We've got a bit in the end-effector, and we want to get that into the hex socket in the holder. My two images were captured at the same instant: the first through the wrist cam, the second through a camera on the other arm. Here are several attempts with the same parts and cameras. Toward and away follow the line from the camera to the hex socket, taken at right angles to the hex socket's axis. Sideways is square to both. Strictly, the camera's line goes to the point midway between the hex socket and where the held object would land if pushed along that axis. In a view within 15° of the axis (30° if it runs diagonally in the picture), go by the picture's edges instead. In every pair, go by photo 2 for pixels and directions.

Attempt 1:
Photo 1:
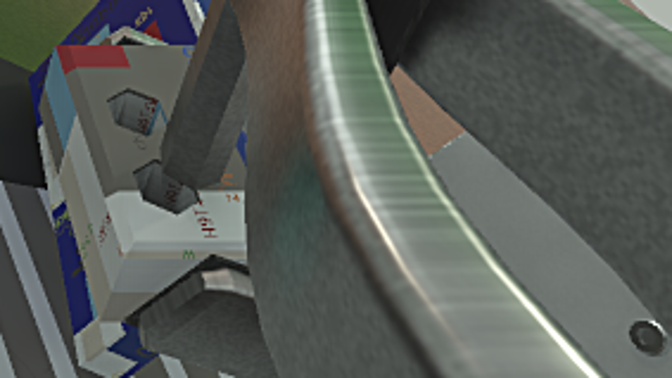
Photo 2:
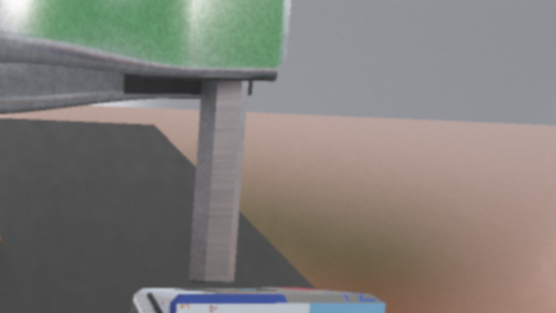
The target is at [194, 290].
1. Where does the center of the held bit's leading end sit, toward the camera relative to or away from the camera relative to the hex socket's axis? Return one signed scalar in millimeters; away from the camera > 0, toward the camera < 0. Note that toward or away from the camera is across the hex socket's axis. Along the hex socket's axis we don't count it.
-2
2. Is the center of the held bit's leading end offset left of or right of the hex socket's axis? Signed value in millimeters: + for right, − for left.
3

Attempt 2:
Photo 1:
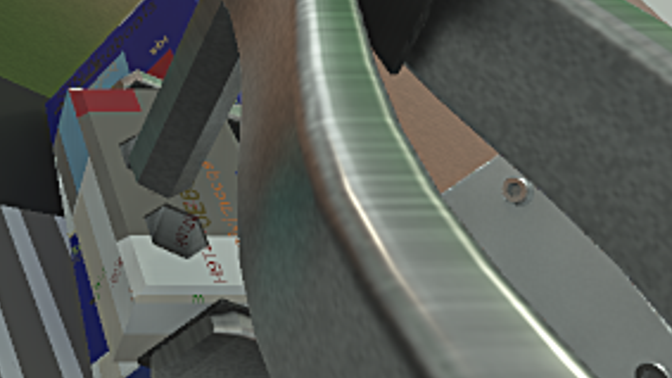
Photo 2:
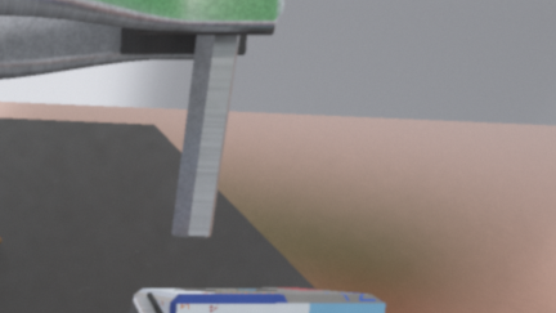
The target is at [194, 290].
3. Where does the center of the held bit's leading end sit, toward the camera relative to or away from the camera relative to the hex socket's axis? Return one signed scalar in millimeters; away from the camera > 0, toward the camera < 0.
5
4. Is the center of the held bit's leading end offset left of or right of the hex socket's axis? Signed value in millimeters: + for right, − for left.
-1

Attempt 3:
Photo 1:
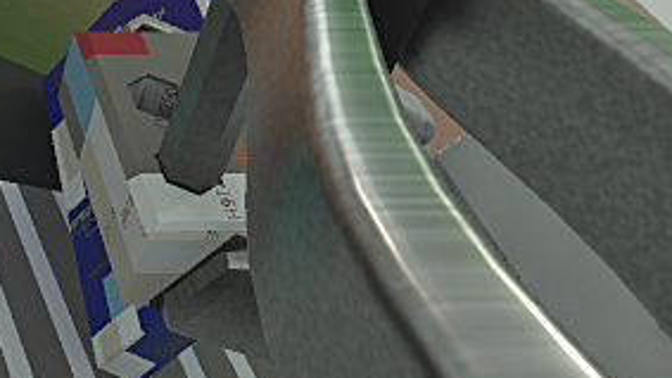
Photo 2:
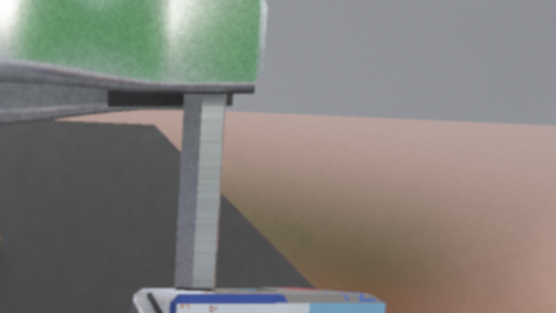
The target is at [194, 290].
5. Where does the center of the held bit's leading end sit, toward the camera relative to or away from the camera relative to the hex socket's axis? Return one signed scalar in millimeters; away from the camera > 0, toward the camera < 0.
0
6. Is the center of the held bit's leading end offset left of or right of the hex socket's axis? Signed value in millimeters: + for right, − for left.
0

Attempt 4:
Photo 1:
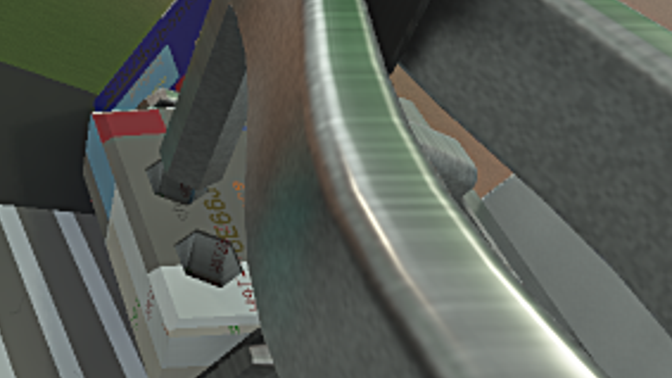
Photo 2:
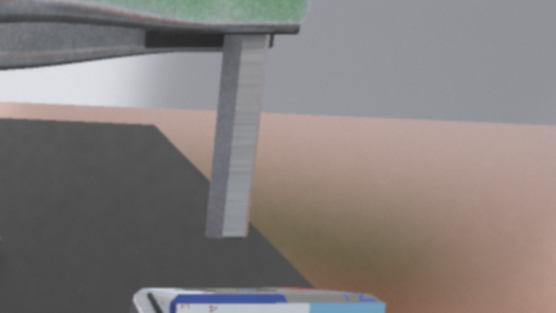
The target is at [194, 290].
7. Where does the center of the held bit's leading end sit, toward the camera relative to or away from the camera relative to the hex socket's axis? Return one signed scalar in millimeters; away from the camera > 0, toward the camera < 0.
5
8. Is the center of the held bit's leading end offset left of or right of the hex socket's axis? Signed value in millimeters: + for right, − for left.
5
